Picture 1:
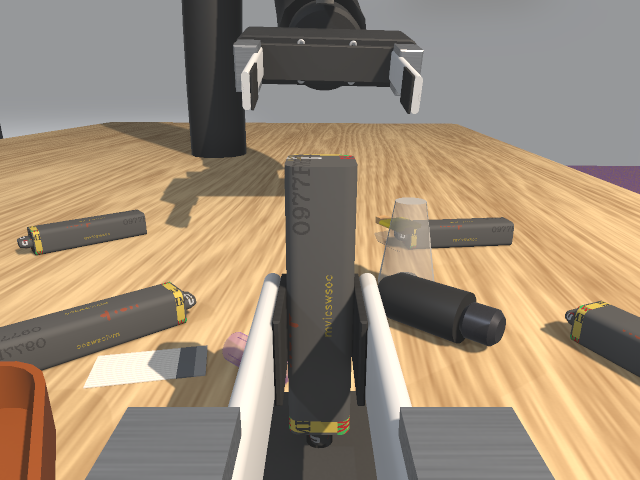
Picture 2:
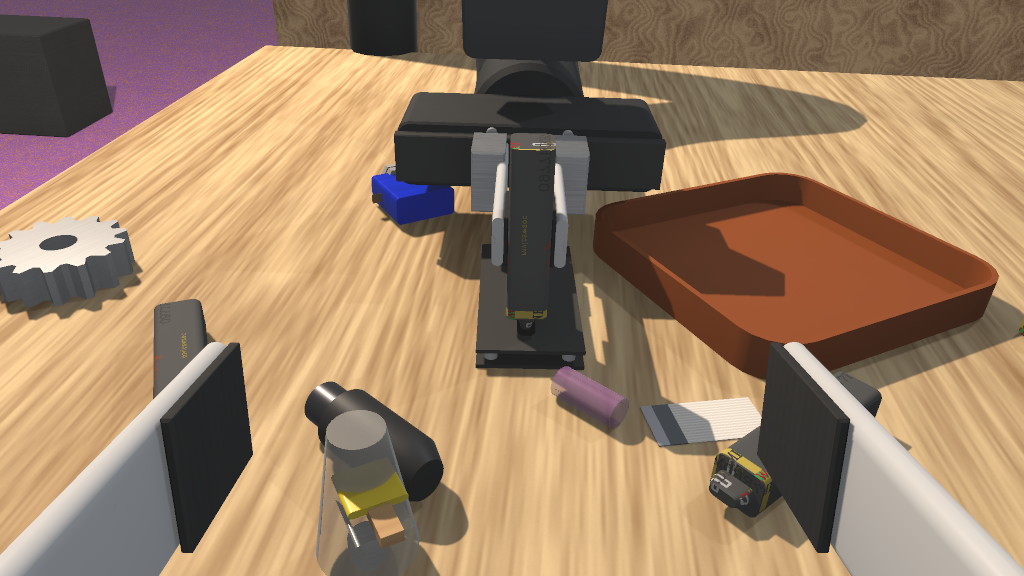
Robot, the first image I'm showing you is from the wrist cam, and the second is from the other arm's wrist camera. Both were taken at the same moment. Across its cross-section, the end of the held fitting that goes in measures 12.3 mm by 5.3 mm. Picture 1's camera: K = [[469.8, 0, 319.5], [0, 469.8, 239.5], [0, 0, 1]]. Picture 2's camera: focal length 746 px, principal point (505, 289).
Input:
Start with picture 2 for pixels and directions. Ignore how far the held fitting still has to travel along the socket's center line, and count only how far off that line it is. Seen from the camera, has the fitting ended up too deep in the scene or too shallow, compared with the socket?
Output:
Too deep
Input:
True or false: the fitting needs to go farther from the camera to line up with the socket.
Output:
False
